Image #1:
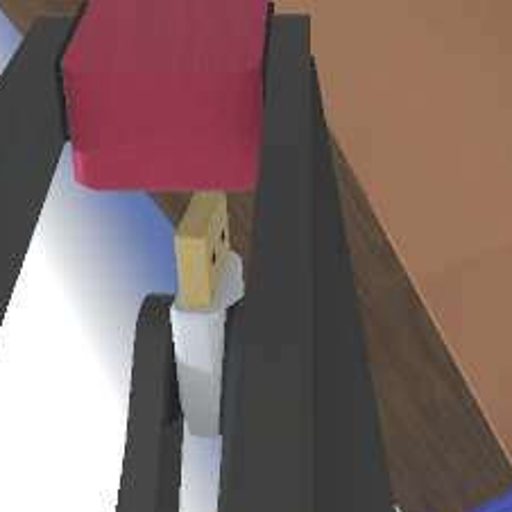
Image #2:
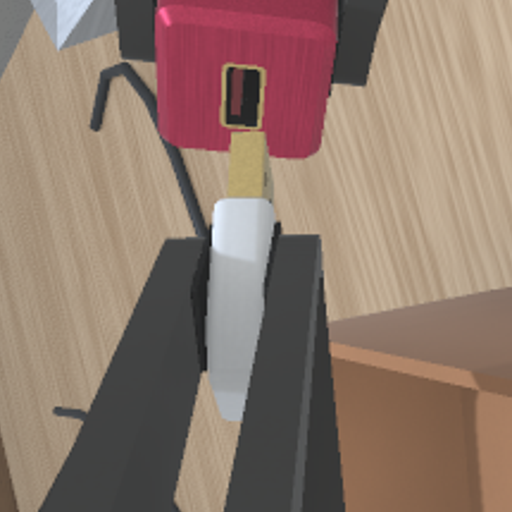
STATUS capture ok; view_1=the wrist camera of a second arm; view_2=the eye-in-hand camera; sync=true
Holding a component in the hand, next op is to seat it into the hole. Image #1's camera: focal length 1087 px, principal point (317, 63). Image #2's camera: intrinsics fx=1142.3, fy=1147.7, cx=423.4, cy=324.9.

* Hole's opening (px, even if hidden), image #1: (180, 138)
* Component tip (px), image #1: (200, 213)
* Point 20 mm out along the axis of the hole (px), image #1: (188, 256)
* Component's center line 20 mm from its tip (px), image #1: (210, 323)
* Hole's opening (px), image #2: (242, 97)
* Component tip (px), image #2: (253, 159)
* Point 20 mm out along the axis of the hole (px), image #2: (231, 211)
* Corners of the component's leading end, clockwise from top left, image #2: (230, 130), (264, 130), (274, 185), (242, 186)
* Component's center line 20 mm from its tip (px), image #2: (247, 282)
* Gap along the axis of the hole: 11.7 mm
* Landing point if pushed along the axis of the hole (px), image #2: (258, 94)
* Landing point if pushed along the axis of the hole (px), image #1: (196, 142)
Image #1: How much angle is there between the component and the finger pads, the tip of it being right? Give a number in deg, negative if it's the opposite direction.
0
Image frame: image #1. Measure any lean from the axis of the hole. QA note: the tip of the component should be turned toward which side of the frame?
Right
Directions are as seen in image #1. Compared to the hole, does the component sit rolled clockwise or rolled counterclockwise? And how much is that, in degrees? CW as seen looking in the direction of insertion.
10° counterclockwise
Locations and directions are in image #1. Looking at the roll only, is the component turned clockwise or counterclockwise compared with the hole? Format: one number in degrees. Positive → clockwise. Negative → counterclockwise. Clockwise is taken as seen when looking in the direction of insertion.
-10
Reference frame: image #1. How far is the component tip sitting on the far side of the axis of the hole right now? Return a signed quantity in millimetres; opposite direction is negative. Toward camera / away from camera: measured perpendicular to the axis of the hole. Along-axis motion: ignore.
-1.4
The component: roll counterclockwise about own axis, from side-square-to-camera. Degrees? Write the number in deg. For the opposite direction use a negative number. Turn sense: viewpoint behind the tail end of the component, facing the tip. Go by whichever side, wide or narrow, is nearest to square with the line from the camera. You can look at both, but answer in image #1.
+18
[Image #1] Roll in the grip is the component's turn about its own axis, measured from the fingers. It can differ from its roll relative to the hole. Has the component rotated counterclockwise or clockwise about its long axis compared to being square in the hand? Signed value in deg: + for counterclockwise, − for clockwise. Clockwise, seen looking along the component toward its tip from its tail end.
0
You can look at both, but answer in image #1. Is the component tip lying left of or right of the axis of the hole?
Right
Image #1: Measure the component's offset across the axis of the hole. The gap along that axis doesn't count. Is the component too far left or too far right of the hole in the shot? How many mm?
Right, 2.1 mm
